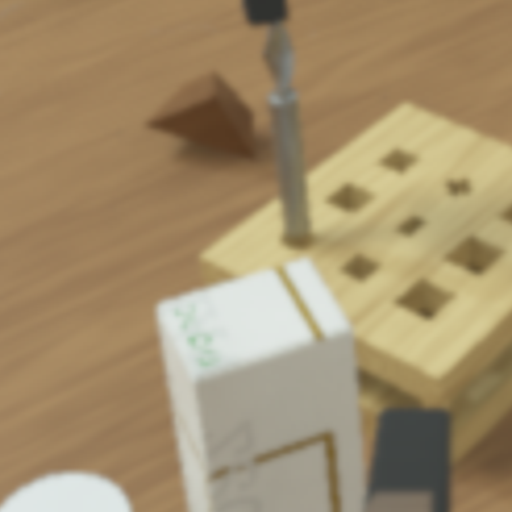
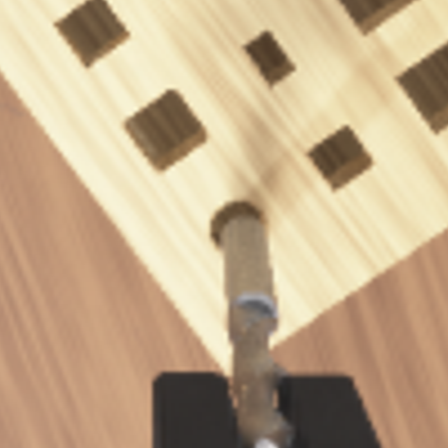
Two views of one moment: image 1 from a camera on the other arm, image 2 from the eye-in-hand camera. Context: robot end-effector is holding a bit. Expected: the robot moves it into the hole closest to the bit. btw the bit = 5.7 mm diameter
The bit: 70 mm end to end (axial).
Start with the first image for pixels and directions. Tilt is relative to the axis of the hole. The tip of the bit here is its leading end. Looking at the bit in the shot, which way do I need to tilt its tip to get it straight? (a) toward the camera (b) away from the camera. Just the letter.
b
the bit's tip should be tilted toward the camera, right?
no
